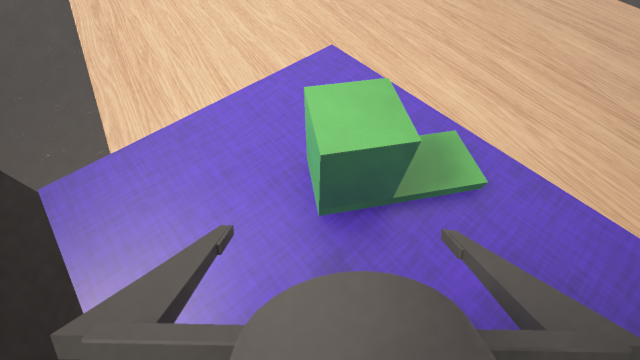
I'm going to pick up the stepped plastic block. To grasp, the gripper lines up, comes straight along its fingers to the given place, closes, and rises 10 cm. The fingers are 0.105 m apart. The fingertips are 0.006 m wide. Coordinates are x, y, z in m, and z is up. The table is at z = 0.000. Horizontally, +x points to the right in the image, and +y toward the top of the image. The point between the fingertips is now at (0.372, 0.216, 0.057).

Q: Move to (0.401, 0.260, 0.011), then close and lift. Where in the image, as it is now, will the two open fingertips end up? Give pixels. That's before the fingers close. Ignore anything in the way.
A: (298, 197) and (439, 200)

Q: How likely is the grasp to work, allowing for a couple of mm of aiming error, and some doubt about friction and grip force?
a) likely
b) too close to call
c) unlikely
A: c

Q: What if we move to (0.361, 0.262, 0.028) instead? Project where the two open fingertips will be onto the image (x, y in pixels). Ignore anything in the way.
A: (240, 184) and (392, 187)

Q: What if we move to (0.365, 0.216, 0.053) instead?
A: (222, 232) and (424, 236)

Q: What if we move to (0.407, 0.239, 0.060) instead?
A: (303, 188) and (495, 192)

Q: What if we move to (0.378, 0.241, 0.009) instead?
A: (265, 222) and (413, 225)

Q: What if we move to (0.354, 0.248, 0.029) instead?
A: (225, 201) and (385, 204)

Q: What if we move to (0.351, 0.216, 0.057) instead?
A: (191, 229) and (399, 233)

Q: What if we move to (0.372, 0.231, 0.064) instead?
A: (235, 197) and (439, 202)

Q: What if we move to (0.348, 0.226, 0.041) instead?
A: (201, 223) and (383, 227)
